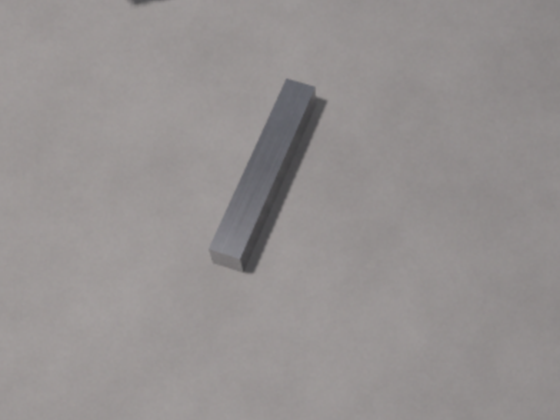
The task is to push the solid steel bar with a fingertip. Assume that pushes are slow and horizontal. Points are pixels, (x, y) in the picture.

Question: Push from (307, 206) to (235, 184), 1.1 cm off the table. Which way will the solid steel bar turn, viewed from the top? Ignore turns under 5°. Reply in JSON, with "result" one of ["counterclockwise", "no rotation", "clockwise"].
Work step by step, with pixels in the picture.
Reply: In the picture, it goes mostly left.
The center of mass is at (265, 172).
The push's line passes below the center of mass.
Pushing left, below the center of mass, turns it clockwise.
Answer: {"result": "clockwise"}
